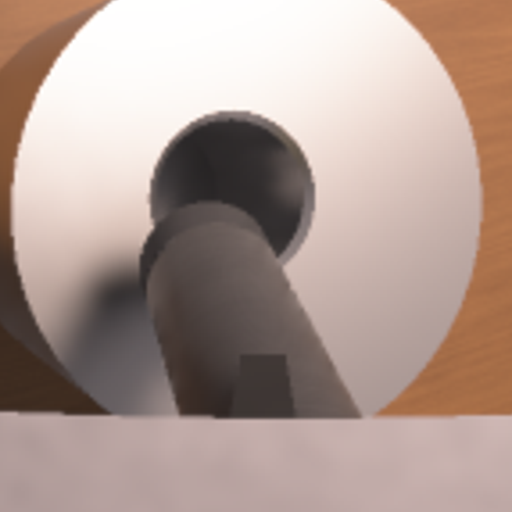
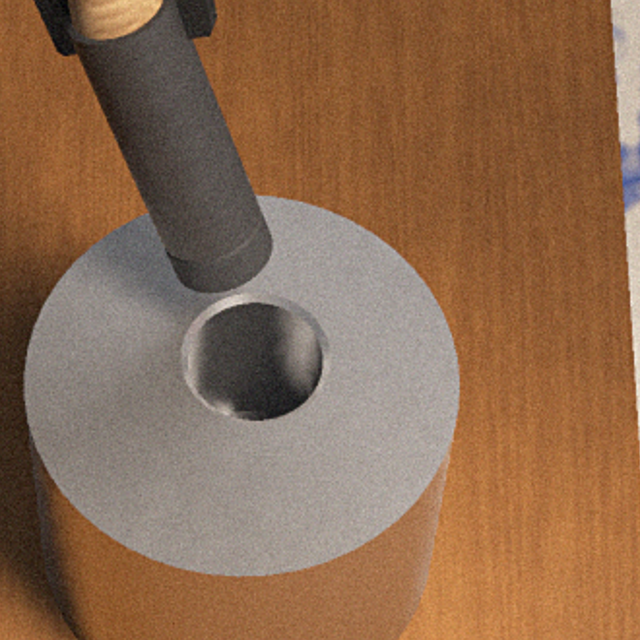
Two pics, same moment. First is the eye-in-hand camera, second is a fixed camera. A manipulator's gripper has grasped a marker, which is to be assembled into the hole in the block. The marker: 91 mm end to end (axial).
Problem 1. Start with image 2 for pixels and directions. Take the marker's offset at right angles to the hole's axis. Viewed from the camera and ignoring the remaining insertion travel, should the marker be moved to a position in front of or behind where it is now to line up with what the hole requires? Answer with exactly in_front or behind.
in_front
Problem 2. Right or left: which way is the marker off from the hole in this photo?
It's off to the left.
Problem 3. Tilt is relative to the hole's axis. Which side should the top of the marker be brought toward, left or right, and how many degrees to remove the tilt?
Right, 17.7°
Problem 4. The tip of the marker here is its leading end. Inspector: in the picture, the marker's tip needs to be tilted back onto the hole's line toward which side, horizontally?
Left
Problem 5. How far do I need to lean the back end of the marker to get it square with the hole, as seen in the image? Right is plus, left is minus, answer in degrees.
17.7°
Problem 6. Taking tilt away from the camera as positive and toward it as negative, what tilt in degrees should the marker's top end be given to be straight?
-12.7°
